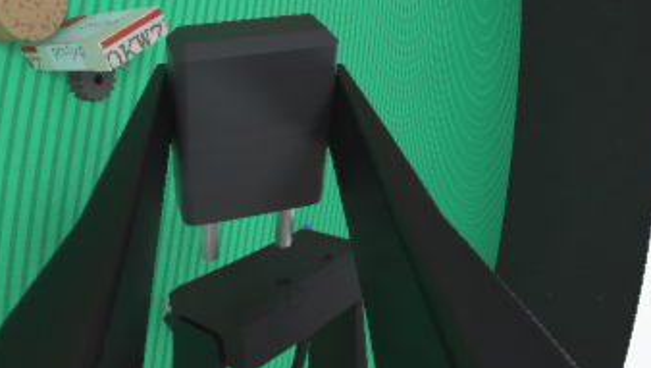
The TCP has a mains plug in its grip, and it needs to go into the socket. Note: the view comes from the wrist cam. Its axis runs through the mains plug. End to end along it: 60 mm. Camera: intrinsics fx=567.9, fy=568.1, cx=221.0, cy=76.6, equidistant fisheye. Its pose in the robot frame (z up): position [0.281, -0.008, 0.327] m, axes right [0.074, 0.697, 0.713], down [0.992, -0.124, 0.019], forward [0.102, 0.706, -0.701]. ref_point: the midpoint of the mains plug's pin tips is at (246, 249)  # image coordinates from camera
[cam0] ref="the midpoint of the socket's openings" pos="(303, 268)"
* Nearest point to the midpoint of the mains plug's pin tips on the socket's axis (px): (302, 227)
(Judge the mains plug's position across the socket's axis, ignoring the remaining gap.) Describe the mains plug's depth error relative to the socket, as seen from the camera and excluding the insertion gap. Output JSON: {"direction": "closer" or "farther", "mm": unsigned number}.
{"direction": "closer", "mm": 13.3}
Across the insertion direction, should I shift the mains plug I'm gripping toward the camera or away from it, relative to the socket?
I should shift it away from the camera.
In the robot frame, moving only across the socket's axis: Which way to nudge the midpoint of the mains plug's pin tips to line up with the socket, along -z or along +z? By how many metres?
0.0028 m +z
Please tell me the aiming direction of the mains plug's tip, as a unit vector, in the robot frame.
[0.92, 0.23, -0.31]
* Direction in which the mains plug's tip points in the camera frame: [0.01, 0.88, 0.47]
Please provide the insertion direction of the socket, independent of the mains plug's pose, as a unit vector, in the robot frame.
[1.00, 0.00, -0.01]
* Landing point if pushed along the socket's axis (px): (249, 293)
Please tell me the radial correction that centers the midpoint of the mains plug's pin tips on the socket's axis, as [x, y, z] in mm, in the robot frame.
[0.0, 19.7, 2.8]
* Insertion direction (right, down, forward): [0.07, 0.99, 0.11]
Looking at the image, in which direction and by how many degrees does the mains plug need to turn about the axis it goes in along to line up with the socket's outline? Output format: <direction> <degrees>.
counterclockwise 30
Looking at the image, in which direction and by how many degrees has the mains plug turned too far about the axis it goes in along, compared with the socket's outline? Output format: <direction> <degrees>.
clockwise 30
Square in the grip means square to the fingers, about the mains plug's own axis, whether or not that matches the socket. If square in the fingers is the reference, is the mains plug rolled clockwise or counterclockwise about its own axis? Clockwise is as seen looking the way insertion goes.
Counterclockwise
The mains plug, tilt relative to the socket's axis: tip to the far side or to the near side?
Far side
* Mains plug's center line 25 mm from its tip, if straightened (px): (241, 154)
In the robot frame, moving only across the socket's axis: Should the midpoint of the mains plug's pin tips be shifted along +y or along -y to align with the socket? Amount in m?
0.0197 m +y
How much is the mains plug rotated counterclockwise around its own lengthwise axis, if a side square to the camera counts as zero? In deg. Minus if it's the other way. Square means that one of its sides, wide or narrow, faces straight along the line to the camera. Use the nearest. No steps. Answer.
17
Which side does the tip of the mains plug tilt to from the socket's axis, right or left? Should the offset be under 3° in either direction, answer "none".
Left
